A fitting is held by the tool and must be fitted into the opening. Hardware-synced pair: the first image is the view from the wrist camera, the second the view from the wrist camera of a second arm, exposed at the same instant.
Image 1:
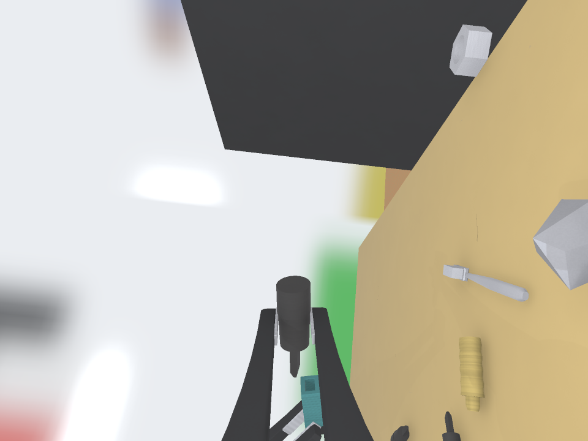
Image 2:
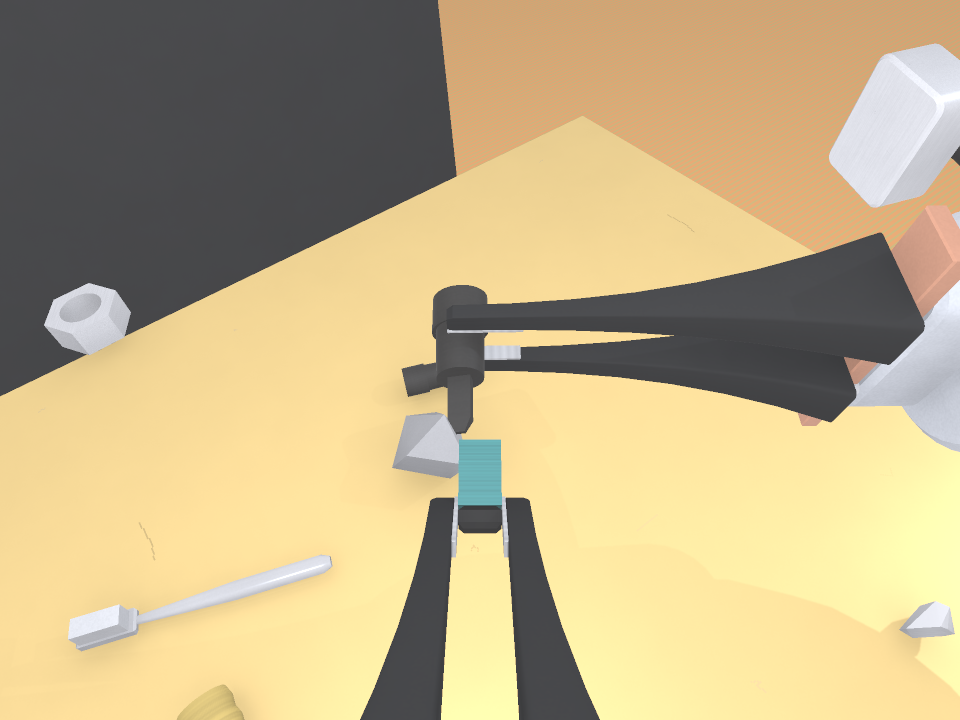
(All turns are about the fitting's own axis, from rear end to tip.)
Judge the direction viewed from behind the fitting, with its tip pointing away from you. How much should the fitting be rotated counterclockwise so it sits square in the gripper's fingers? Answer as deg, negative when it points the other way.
12.3
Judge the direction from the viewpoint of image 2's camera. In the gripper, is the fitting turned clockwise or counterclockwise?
counterclockwise
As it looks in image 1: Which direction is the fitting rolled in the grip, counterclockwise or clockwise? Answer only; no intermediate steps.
clockwise
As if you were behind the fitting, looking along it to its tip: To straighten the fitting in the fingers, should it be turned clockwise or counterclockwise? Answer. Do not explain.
counterclockwise
